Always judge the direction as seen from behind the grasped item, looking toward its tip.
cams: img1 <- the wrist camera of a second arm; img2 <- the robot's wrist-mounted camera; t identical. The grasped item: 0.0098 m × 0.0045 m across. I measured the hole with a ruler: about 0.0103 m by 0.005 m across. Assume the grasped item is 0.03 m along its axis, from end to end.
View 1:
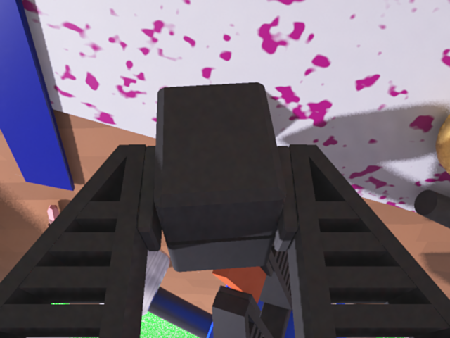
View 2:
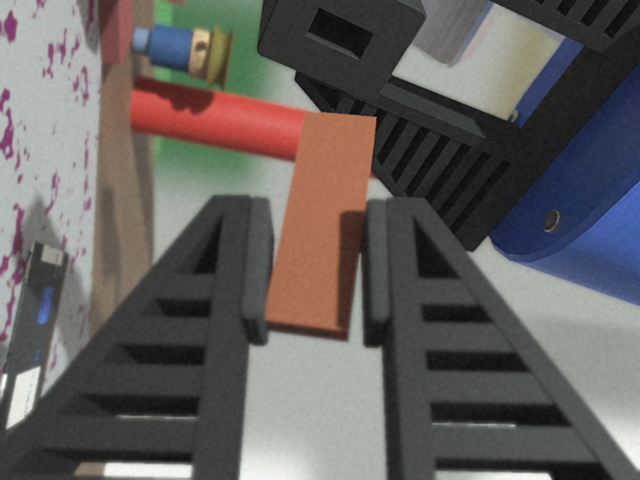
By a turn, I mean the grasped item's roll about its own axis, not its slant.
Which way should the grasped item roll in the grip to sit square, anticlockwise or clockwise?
Clockwise
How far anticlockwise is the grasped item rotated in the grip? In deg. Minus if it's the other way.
+3
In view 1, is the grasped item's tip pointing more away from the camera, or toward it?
Toward
